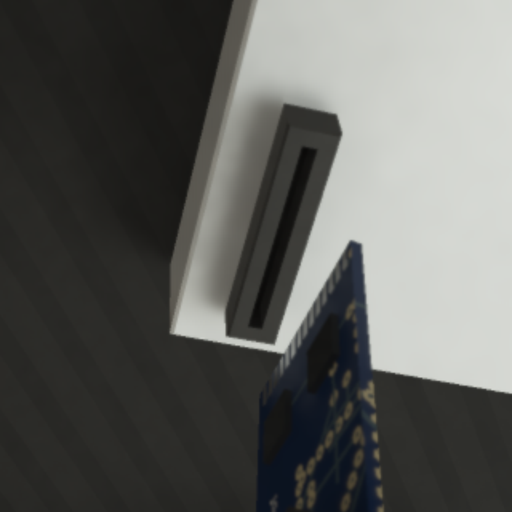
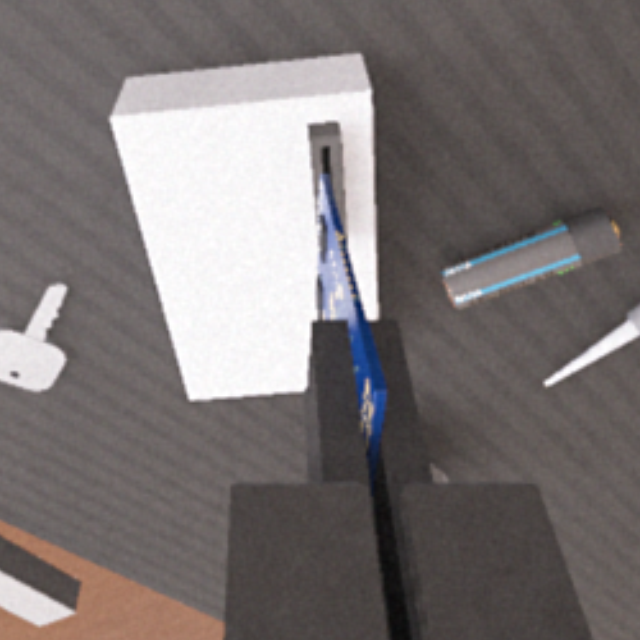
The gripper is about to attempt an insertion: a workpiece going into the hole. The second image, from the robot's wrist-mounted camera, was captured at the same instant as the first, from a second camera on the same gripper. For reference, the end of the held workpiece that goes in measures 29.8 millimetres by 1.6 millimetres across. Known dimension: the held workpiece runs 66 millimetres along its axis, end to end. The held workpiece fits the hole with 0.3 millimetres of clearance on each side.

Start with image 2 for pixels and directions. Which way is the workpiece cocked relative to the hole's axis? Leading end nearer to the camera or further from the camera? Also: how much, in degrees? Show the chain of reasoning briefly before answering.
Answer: If it were straight, the workpiece would be seen about 38° from end-on
It's seen about 30° from end-on
Its back end leans 38 - 30 = 8° nearer to the camera, so its leading end points further from the camera
Answer: 8° further
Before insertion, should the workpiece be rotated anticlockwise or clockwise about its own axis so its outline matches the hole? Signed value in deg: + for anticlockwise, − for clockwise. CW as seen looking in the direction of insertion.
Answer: +8
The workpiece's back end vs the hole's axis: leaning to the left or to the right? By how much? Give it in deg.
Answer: 3° right
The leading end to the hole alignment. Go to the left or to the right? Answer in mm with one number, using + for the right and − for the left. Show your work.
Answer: Leading end at (320, 235), hole at (329, 201)
Gap along the axis ≈ 16.3 mm
Pushed straight in, it lands at (316, 193)
Its miss has a component of 12.5 px to the left
Scale that way ≈ 4.17 px/mm
Offset = 12.5 / 4.17 = 3.0 mm
Answer: +3.0
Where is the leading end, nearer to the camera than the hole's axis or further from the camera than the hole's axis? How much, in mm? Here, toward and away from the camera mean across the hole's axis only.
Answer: 2.6 mm nearer
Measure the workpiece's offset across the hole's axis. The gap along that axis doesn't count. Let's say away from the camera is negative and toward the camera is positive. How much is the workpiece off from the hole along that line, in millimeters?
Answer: +2.6 mm
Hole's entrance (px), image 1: (280, 243)
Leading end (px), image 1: (307, 323)
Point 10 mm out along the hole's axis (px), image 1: (286, 279)
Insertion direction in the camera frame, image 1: [-0.02, -0.59, 0.81]
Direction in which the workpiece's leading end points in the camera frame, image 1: [0.06, -0.69, 0.72]
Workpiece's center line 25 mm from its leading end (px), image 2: (333, 300)
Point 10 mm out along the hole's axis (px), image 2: (332, 225)
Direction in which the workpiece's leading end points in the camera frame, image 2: [-0.05, -0.47, 0.88]
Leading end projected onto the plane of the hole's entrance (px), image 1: (296, 261)
